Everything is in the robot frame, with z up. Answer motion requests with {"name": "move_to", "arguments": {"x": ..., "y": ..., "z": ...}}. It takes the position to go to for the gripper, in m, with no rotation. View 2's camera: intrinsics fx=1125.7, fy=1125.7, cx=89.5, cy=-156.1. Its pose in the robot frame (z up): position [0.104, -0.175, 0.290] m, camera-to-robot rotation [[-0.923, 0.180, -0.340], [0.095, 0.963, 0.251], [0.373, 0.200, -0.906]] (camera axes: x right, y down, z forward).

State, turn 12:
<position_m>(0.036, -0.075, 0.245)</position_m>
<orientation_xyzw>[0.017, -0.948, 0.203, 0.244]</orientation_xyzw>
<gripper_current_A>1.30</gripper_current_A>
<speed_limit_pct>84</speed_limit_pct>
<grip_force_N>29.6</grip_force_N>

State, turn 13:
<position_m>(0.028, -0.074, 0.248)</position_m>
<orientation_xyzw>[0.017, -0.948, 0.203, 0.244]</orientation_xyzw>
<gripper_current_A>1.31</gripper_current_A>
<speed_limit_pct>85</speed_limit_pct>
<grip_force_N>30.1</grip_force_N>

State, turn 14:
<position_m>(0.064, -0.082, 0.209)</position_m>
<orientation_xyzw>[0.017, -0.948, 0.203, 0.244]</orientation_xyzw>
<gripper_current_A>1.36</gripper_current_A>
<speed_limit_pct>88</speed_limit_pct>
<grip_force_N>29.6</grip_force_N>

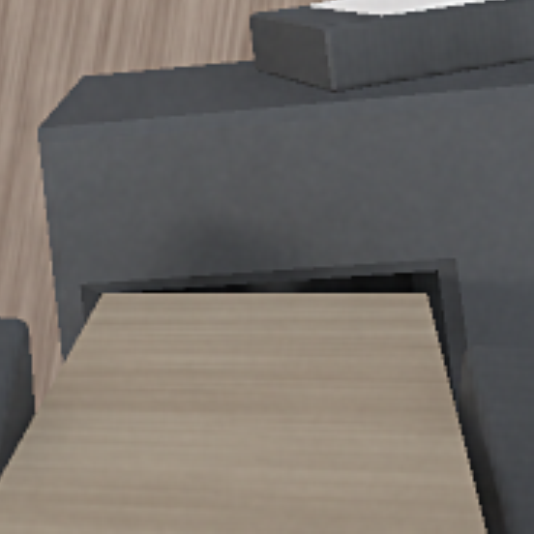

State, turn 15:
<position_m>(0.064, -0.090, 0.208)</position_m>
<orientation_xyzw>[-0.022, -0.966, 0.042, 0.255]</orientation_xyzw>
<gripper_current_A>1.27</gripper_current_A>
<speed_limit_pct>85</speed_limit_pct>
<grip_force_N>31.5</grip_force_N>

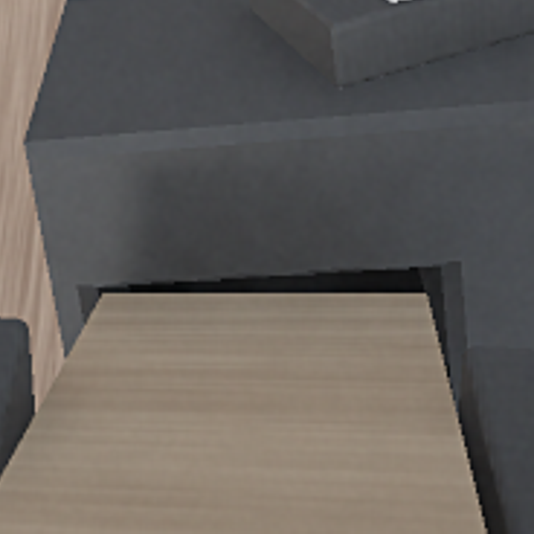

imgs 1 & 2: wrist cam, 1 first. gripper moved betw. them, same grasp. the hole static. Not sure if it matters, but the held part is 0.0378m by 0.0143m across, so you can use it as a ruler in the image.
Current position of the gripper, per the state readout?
(0.064, -0.090, 0.208)
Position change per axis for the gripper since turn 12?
(0.028, -0.015, -0.037)
